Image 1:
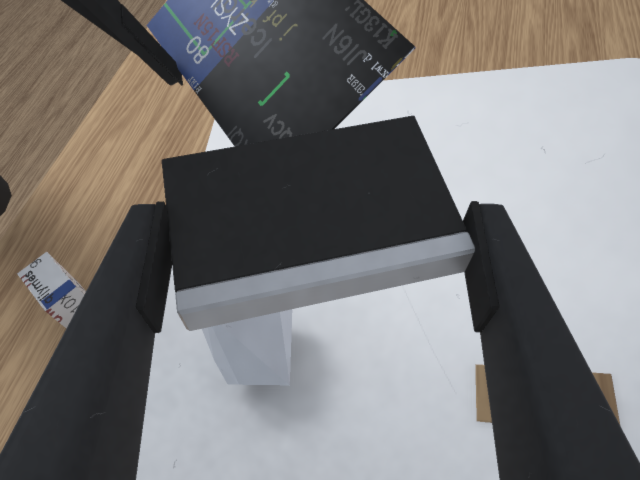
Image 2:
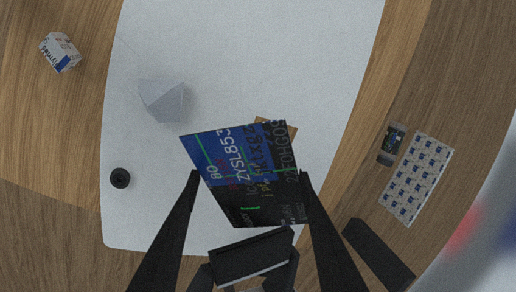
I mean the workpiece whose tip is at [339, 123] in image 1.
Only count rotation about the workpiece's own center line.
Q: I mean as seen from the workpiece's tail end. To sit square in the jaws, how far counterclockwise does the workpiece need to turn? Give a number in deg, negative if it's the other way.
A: 7

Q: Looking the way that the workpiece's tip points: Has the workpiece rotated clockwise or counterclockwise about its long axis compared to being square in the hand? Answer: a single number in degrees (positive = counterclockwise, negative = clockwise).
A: -7
